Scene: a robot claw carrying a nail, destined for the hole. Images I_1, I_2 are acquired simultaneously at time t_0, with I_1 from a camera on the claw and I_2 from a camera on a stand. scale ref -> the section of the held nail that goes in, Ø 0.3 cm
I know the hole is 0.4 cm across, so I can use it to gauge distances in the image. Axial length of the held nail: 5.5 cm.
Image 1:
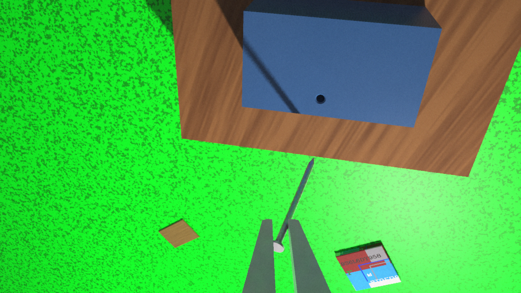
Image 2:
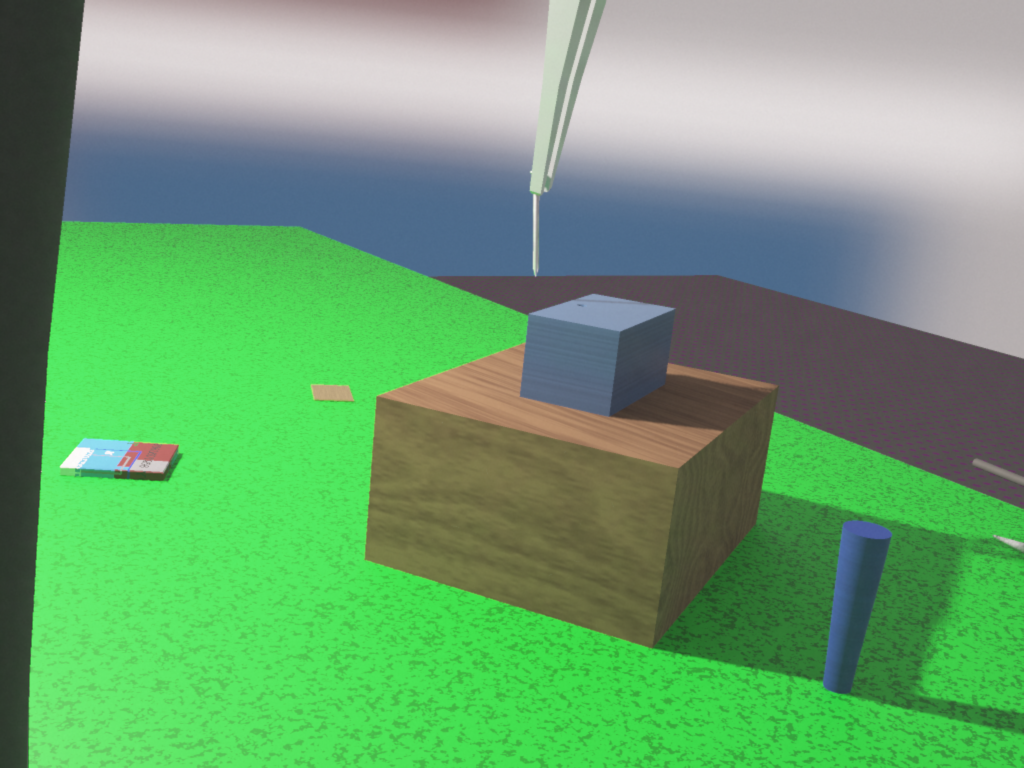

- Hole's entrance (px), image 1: x=320, y=99
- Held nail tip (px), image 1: x=313, y=158
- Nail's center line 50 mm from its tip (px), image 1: x=280, y=236
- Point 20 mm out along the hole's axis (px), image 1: x=317, y=117
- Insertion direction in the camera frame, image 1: [0.18, -0.52, 0.84]
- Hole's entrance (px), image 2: x=582, y=305
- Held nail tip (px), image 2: x=535, y=276
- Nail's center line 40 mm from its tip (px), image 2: x=536, y=200
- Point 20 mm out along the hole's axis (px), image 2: x=586, y=267
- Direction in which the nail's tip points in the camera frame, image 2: [-0.01, 1.00, 0.00]
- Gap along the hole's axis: 11 mm
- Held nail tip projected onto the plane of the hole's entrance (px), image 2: x=533, y=296
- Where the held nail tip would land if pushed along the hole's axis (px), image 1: x=315, y=147
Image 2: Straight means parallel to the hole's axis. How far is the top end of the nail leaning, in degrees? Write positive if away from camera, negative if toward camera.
+14°
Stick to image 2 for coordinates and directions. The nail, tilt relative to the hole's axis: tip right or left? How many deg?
Right, 6°
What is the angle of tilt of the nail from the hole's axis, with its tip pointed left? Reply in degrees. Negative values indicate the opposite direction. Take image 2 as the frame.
-6
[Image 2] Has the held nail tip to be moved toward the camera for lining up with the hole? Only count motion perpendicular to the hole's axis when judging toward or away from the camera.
Yes
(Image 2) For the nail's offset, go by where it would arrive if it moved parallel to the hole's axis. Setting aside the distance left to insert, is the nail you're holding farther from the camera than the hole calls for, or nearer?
Farther
